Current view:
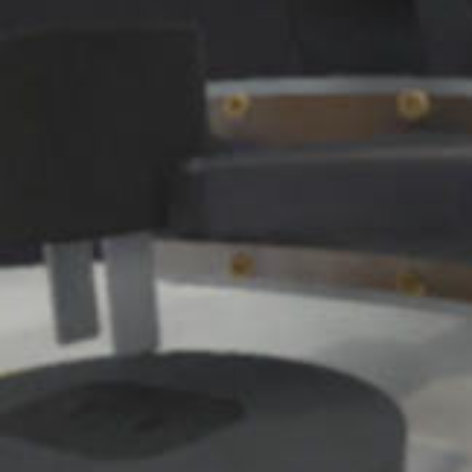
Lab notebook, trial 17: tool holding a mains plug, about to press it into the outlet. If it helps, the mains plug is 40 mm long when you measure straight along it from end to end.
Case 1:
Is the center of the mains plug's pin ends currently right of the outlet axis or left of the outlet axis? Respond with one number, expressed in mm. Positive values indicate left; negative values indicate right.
0
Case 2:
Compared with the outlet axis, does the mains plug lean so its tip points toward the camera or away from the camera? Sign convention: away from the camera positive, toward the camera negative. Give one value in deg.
0.0
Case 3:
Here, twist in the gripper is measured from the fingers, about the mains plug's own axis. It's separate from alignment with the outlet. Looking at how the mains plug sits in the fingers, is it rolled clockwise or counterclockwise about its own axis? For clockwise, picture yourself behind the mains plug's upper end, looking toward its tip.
clockwise
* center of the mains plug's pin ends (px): x=107, y=347
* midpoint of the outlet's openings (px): x=113, y=415
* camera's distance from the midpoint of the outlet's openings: 12.1 cm
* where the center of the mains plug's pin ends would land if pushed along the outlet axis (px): x=114, y=416
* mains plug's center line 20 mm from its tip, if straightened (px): x=90, y=194
